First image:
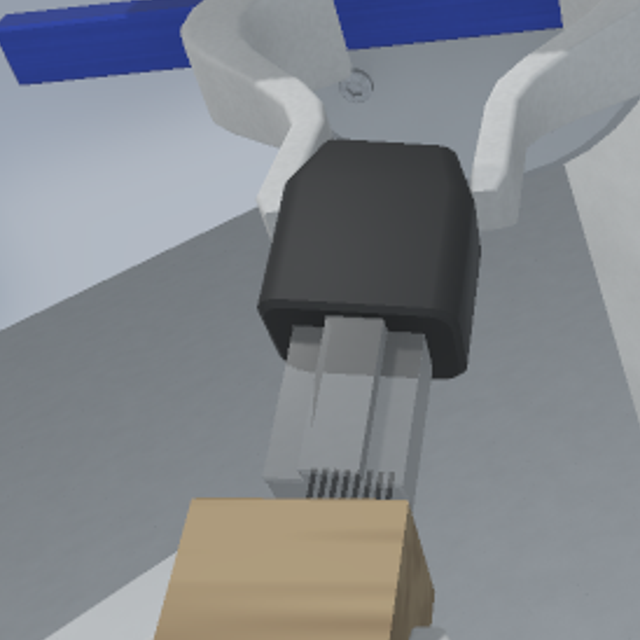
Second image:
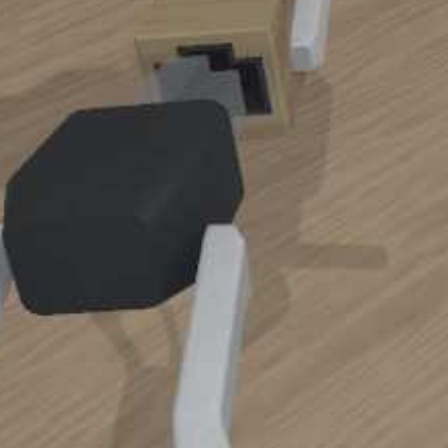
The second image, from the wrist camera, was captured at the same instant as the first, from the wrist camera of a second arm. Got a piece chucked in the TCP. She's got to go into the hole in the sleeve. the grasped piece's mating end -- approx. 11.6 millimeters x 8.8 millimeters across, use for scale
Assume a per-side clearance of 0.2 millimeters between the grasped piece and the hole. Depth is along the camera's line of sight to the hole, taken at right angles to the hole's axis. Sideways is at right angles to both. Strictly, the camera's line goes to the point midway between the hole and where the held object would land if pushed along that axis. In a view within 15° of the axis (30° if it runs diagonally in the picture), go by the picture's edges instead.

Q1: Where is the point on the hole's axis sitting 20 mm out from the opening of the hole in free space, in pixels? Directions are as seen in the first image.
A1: (358, 357)
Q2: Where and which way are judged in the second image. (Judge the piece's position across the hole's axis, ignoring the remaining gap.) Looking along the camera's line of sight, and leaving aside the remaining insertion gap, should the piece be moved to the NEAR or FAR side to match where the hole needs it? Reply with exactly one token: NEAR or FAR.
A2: FAR
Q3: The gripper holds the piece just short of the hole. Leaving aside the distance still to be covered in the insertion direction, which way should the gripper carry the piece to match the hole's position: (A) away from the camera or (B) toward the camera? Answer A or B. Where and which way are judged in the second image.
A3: A
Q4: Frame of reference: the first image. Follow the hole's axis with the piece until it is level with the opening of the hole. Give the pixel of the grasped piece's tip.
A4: (332, 537)
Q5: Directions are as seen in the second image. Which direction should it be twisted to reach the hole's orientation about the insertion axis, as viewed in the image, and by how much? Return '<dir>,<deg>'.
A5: clockwise,2
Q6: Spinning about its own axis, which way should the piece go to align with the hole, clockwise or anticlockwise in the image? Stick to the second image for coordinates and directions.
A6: It should go clockwise.
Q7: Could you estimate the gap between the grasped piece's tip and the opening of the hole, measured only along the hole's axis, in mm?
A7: 3.8
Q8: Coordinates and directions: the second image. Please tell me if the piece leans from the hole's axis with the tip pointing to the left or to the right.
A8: right
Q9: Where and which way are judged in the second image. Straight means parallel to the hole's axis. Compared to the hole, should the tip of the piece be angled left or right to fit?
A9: Left.
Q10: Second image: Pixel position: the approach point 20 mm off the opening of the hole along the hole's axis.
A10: (175, 191)
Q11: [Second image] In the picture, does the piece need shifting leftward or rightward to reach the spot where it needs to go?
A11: It needs shifting rightward.
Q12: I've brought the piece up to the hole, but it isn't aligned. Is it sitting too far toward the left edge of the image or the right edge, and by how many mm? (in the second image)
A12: The left edge, 1.5 mm
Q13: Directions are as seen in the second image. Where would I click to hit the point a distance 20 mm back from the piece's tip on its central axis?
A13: (141, 180)
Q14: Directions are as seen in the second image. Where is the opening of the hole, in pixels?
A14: (213, 89)
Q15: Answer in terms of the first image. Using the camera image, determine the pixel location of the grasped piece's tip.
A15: (339, 498)
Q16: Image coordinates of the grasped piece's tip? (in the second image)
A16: (196, 98)
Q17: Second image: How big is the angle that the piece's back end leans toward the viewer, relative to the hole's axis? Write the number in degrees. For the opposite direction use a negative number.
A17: 7
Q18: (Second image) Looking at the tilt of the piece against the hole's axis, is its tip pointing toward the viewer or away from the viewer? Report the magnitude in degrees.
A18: 7° away
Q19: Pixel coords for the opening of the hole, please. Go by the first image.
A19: (323, 544)
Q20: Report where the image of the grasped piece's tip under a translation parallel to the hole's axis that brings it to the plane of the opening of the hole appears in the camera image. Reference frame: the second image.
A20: (203, 81)
